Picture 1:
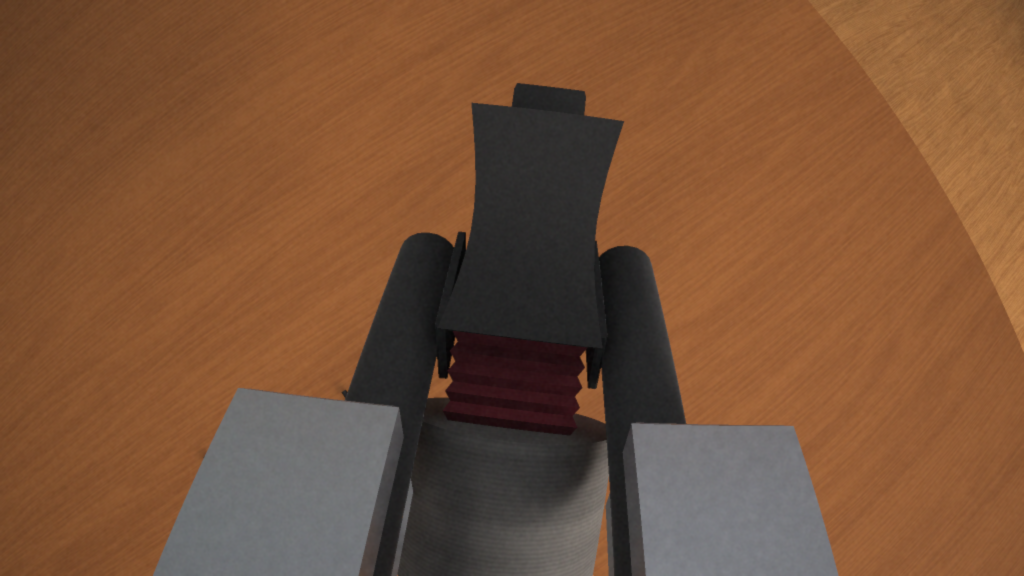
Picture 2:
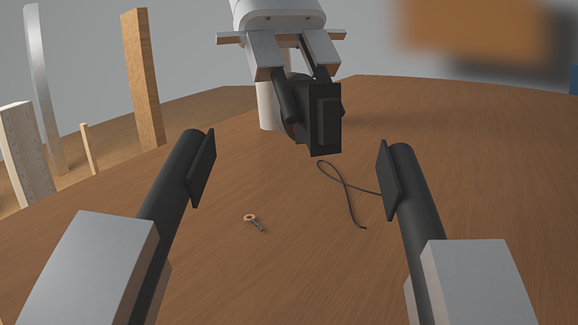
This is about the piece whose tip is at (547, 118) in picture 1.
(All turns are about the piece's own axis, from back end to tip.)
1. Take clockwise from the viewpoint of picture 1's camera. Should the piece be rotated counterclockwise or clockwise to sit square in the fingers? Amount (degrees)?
0°

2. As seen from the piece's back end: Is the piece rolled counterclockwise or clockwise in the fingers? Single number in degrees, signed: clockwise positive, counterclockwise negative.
0
